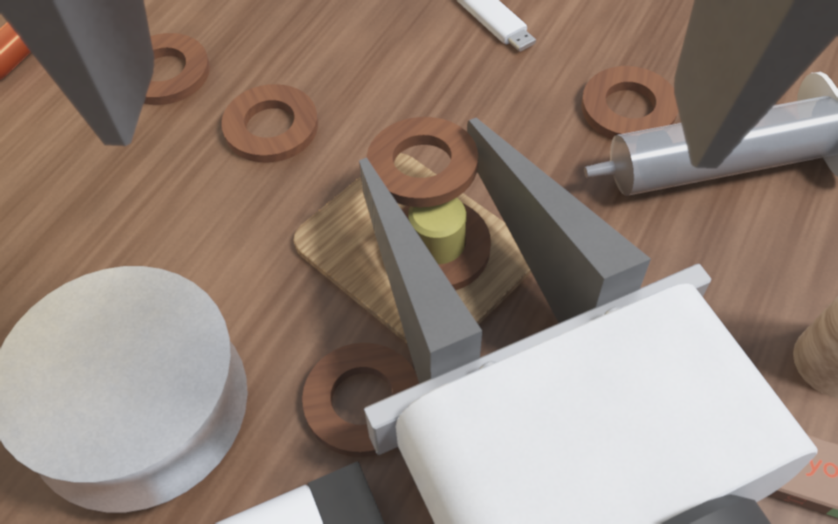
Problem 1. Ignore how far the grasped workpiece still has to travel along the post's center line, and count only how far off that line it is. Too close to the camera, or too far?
Too far.
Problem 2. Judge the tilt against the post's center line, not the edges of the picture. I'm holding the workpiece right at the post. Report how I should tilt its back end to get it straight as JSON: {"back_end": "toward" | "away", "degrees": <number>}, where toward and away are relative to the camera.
{"back_end": "toward", "degrees": 4}
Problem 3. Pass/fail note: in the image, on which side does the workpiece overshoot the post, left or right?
Left
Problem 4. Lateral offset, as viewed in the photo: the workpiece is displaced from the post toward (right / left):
Left
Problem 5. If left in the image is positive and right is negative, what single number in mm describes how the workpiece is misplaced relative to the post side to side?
+3.9 mm
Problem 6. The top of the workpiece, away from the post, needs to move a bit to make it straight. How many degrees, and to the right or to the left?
2° to the right
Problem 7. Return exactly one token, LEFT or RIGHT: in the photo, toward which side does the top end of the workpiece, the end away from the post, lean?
LEFT
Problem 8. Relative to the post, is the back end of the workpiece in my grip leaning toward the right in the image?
No
